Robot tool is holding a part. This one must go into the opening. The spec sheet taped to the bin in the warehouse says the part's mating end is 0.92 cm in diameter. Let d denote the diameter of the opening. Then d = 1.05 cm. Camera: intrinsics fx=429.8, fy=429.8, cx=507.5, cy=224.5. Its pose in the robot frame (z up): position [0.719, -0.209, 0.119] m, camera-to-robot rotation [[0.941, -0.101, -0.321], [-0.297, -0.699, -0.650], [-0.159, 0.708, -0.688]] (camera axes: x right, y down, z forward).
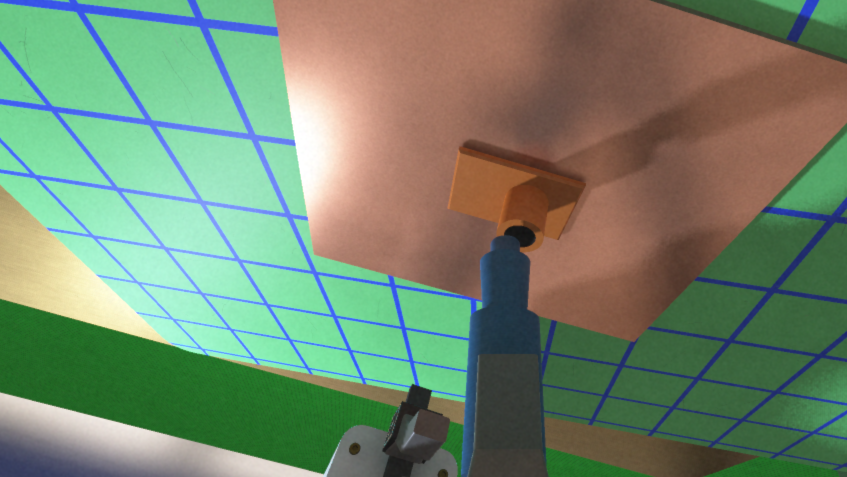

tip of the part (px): (505, 243)
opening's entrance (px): (519, 236)
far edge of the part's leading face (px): (503, 251)
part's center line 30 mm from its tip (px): (504, 333)
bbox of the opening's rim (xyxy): [504, 225, 535, 247]
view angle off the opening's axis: 47.7 deg
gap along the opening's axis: 5.2 mm
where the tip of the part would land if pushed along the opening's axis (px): (507, 231)
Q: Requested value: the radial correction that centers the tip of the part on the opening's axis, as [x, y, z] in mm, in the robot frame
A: [3.2, -2.9, 0.0]
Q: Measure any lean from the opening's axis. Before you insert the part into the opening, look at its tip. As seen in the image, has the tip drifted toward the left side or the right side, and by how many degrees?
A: The left side, 9.9 degrees
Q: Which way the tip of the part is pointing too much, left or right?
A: It points too much to the left.
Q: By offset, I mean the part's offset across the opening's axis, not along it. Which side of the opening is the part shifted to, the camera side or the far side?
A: The camera side, 1.2 mm.
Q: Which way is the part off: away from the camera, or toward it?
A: toward
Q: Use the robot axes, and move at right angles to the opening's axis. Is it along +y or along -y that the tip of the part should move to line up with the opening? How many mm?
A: -y, 2.9 mm
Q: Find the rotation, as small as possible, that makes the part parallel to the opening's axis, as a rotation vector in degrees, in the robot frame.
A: [-9, -7, 0]
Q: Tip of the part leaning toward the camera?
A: Yes
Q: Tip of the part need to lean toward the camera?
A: No
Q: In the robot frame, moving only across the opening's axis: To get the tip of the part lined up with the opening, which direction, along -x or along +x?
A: +x
